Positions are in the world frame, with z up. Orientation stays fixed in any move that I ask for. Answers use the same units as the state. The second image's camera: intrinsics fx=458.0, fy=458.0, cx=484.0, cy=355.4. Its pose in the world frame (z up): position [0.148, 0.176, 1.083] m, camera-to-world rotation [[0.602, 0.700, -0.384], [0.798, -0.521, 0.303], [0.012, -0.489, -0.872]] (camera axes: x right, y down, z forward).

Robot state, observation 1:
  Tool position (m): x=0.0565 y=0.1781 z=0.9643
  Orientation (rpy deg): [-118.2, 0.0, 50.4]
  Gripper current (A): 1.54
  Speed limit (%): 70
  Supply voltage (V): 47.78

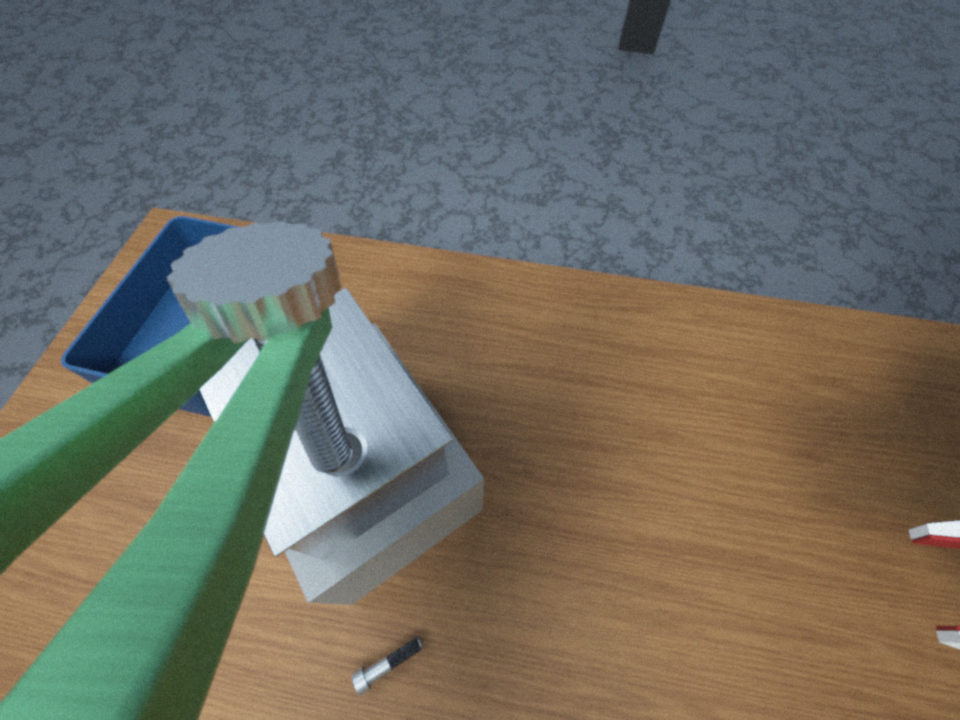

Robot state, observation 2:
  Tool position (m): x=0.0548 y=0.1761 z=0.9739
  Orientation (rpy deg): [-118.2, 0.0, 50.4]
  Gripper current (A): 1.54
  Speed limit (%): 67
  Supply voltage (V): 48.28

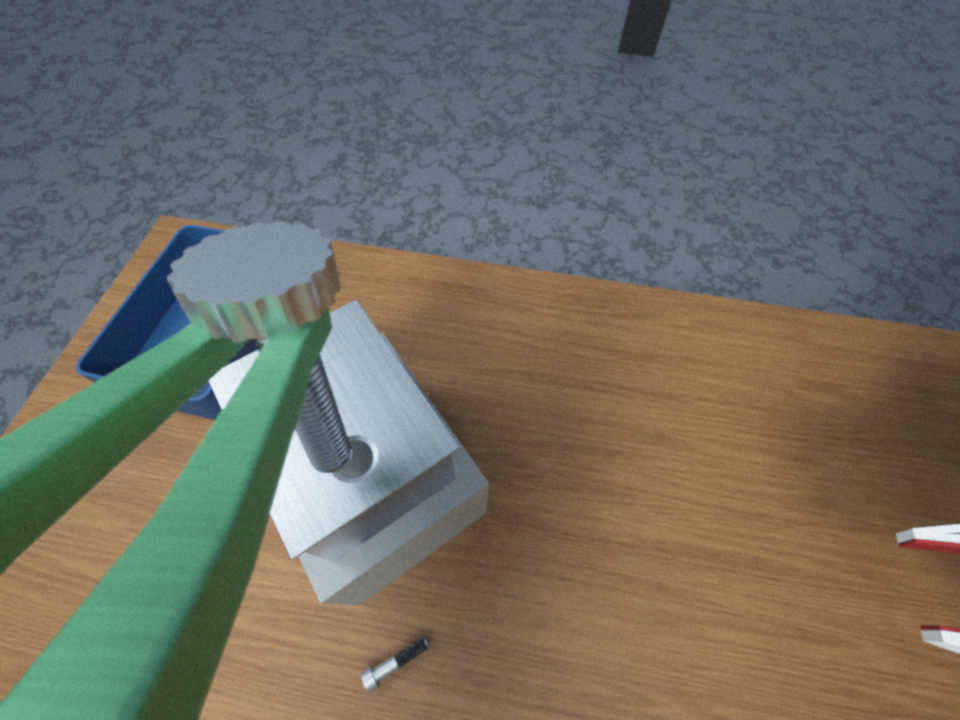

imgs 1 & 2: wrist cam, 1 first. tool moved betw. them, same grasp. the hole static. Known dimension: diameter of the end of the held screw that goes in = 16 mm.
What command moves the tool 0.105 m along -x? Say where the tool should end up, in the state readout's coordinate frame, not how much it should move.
x=-0.0502 y=0.1761 z=0.9739

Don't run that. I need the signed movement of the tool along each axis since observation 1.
x=-0.0017 y=-0.0020 z=0.0096

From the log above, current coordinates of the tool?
x=0.0548 y=0.1761 z=0.9739
